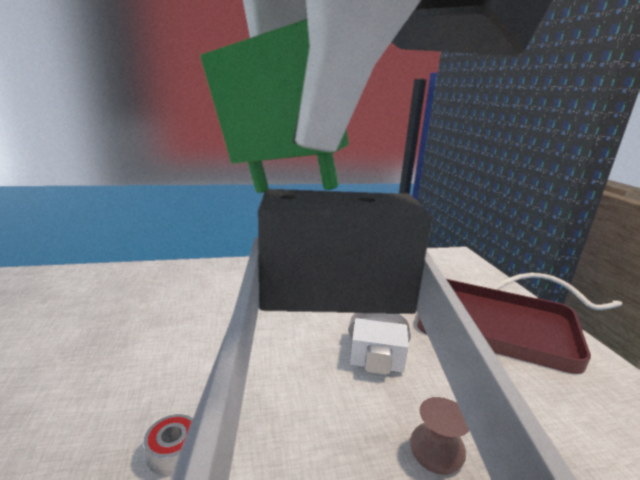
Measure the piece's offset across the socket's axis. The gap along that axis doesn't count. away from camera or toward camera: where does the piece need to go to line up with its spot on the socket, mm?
away from camera, 4 mm

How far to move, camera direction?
4 mm away from the camera.

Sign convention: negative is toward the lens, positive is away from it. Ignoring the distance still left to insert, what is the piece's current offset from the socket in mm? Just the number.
-4

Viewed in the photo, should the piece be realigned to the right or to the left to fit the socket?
Right

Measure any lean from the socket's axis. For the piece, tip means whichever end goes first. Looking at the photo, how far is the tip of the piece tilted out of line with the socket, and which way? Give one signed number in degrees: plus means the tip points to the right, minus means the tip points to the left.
14°

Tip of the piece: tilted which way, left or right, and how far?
14° to the right
